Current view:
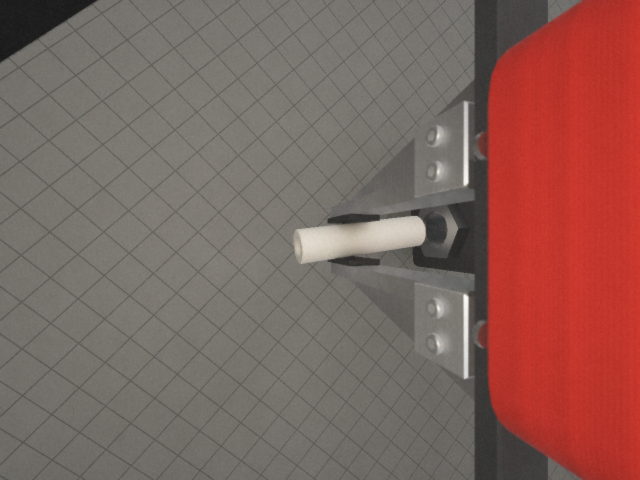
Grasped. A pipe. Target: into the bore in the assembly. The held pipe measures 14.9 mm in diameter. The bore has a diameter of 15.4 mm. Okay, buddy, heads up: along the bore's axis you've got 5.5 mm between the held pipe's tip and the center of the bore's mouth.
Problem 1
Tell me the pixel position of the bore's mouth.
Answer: (433, 229)

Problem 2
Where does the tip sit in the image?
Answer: (415, 230)

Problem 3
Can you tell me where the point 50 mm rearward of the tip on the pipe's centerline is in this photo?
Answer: (320, 243)

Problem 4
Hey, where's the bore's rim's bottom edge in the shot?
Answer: (434, 245)

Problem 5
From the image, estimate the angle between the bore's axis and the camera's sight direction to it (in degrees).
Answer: 50°

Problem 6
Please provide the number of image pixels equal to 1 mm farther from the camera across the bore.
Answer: 1.4

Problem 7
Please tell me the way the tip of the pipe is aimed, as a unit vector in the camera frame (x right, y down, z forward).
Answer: [0.94, -0.12, 0.31]

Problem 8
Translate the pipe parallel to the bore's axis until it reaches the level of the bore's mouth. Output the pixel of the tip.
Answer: (425, 230)

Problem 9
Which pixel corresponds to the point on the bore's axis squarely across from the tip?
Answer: (424, 230)

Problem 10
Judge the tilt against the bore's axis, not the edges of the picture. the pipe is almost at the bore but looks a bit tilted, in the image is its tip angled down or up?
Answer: its tip is angled up.

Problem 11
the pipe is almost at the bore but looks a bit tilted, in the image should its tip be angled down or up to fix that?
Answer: its tip should be angled down.

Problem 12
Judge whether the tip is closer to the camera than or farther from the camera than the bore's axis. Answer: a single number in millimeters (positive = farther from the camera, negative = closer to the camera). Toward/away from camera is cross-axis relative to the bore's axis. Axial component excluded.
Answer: +6.4
